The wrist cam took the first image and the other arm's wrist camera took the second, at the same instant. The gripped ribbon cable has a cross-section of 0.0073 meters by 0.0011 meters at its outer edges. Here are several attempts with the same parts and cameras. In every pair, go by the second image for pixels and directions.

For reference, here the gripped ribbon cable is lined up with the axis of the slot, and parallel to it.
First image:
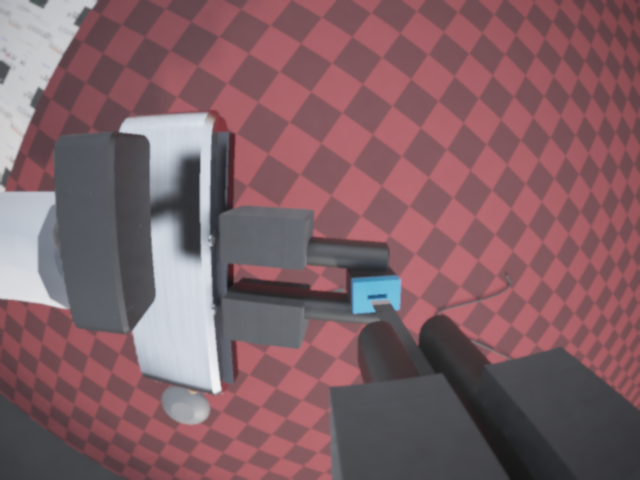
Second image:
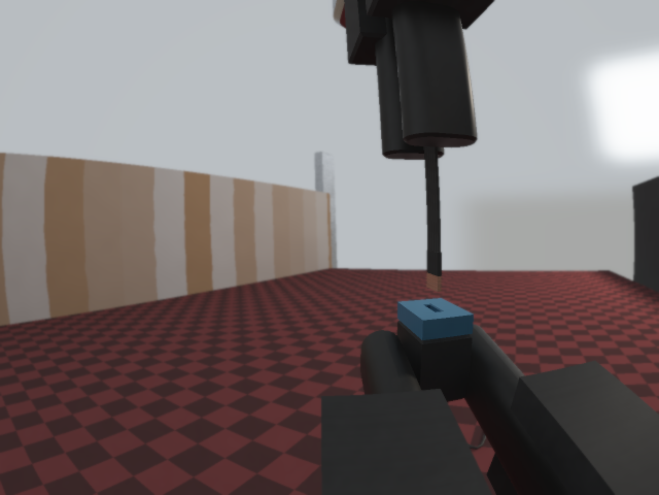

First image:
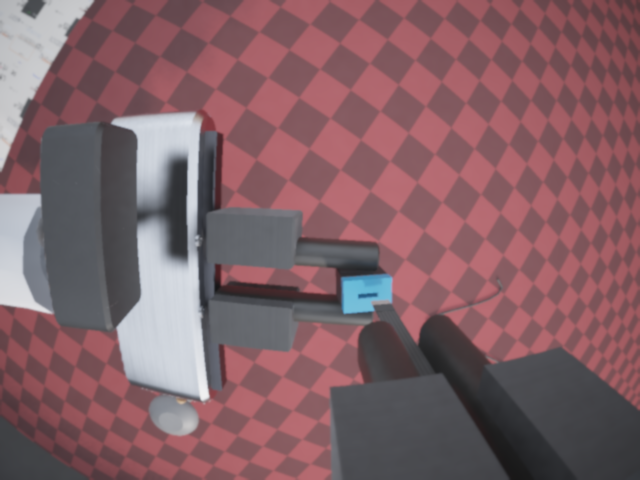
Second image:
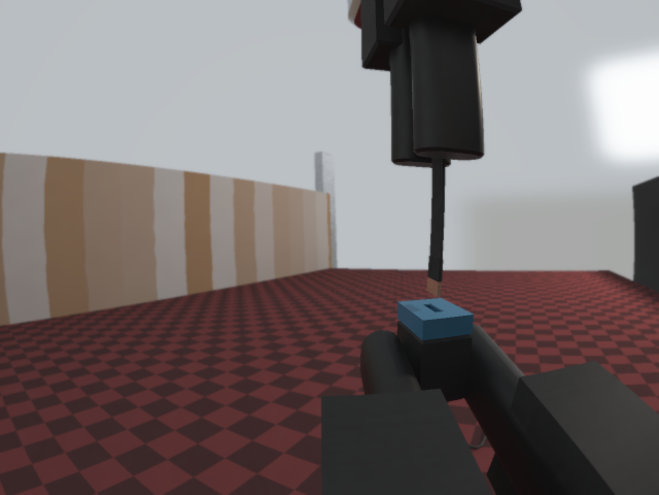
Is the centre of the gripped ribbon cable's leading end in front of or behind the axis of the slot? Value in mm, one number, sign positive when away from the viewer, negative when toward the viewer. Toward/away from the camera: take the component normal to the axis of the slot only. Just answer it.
4.6

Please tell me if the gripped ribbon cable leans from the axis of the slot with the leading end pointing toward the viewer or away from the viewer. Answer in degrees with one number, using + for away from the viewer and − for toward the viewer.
1

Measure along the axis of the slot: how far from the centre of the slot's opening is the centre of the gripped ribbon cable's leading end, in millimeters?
2.9 mm

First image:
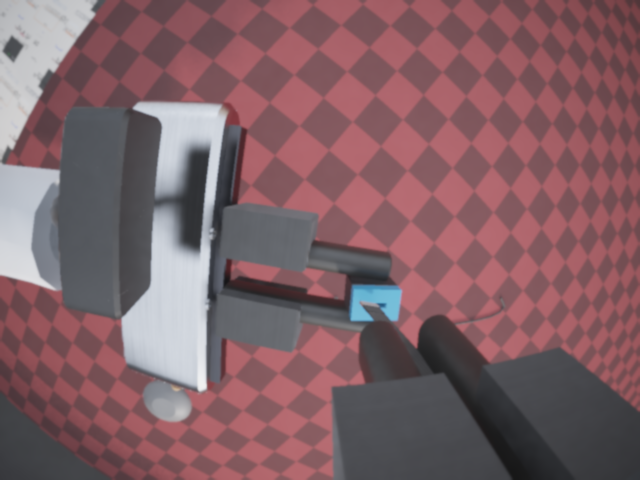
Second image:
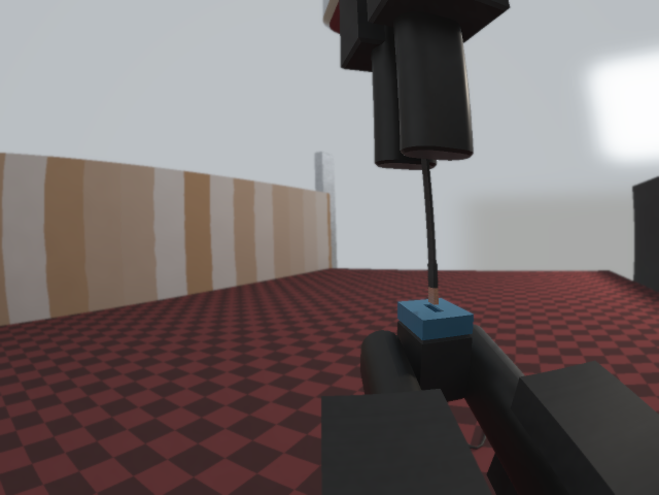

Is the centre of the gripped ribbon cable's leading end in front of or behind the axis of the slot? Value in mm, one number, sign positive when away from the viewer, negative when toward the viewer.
-4.7

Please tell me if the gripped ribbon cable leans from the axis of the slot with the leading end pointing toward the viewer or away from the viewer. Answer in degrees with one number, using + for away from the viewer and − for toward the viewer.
-7

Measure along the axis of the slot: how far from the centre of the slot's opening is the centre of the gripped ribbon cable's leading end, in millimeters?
2.4 mm

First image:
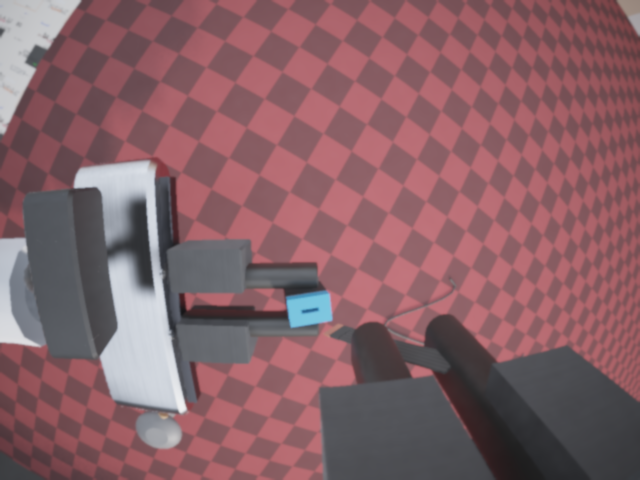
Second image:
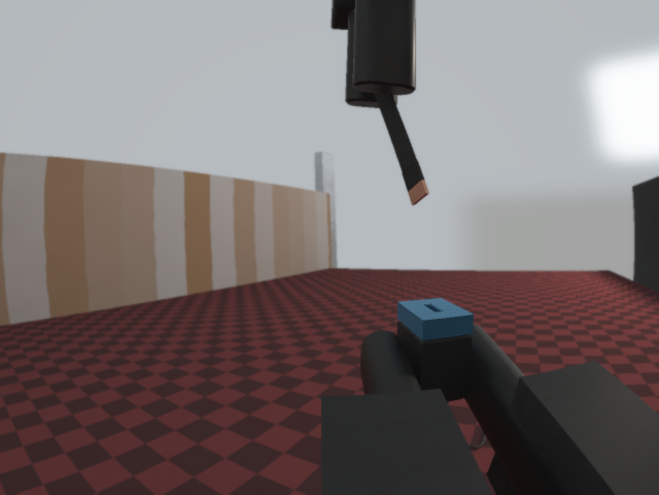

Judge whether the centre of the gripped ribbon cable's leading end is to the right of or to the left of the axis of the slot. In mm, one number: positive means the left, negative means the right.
3.3

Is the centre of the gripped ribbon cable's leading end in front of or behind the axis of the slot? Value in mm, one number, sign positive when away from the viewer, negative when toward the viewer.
2.9

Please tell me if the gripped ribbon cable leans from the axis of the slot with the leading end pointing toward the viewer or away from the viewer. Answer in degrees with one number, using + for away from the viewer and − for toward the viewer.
-16

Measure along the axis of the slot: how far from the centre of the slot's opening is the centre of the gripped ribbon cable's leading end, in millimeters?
28.7 mm

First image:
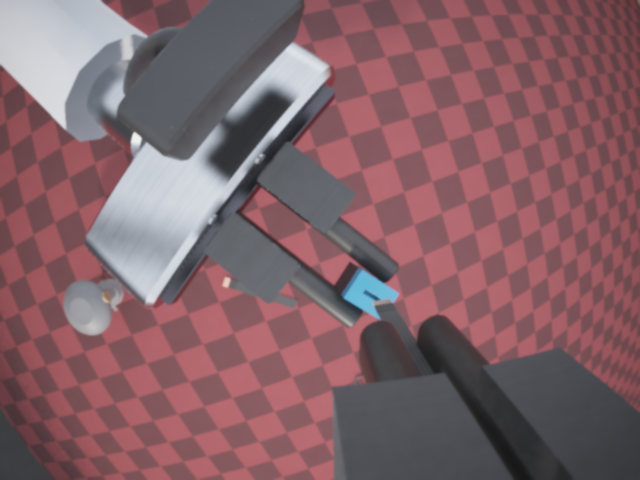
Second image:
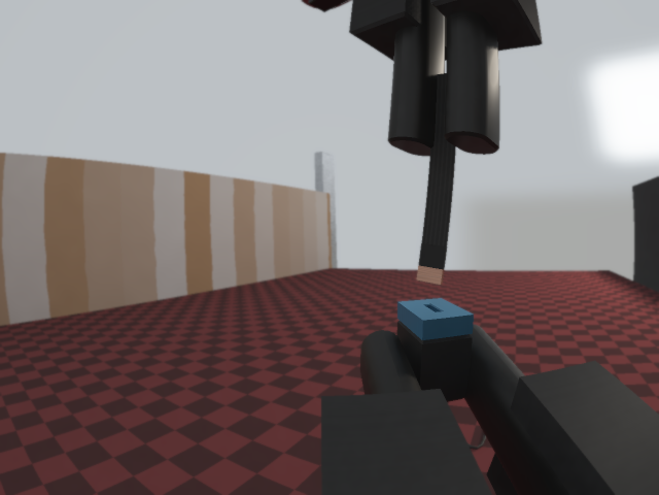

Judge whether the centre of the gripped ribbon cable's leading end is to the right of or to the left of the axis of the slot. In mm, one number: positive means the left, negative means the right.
1.2

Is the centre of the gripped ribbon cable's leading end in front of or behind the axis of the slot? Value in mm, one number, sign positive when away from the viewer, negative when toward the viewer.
1.5

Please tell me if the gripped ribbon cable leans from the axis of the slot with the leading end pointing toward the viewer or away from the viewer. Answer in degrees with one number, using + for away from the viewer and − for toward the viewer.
-3

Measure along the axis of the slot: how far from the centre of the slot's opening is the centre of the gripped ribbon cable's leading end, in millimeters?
6.6 mm
